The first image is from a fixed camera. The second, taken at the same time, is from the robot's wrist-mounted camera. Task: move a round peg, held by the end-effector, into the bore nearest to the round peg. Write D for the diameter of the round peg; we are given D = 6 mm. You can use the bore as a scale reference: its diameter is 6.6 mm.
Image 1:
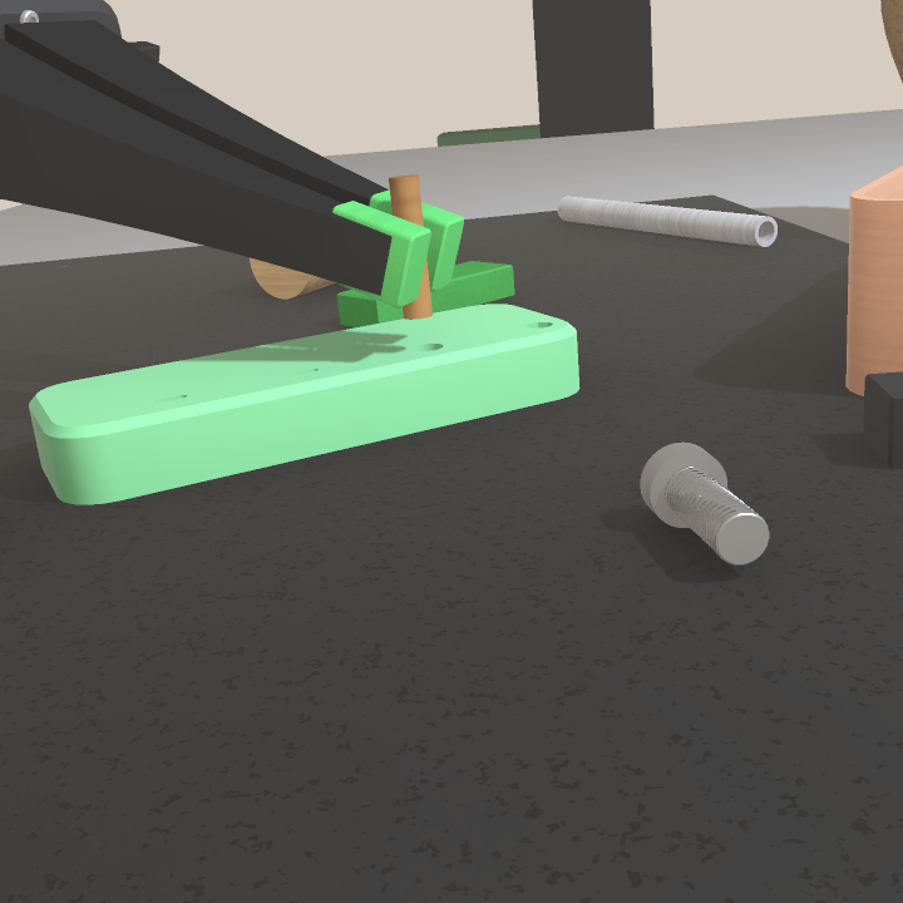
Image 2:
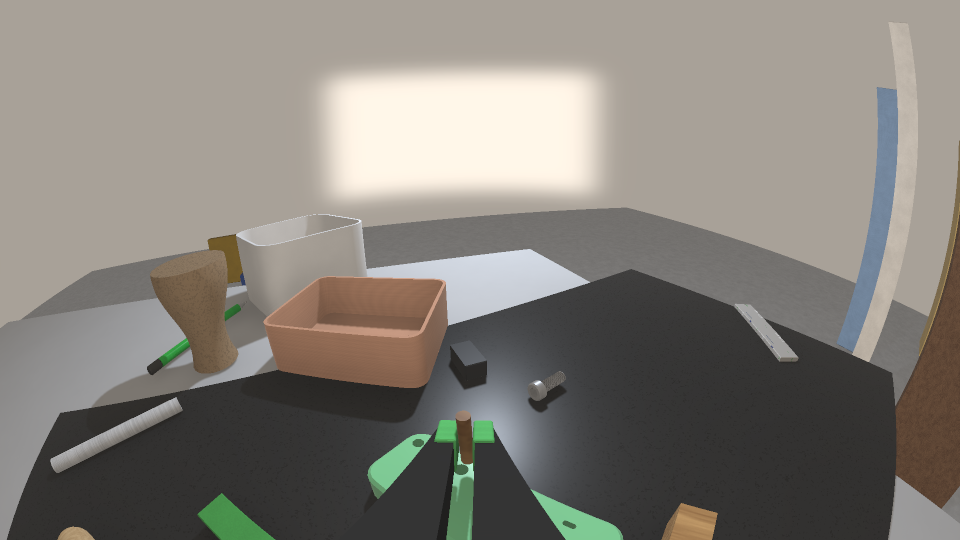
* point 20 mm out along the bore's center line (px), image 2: (459, 441)
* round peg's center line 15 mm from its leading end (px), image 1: (410, 243)
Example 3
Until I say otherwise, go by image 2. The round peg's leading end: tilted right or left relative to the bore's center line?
right
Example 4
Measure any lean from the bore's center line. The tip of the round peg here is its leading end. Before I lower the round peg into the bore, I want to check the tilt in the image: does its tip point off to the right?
Yes
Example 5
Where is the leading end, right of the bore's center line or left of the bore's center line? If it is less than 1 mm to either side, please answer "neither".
right
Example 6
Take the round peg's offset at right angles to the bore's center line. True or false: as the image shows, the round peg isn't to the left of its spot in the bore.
True
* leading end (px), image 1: (418, 316)
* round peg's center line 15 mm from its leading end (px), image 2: (465, 437)
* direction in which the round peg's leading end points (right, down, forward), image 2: [0.04, 0.93, 0.36]
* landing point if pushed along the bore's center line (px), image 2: (468, 469)
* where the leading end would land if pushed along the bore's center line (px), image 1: (421, 351)
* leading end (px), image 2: (467, 459)
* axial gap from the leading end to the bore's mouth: 7 mm
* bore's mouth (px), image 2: (461, 469)
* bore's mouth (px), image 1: (427, 347)
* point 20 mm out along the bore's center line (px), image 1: (418, 252)
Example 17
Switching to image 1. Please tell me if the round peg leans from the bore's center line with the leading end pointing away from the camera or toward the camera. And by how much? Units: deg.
toward, 2°
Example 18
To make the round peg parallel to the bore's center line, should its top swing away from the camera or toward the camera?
toward
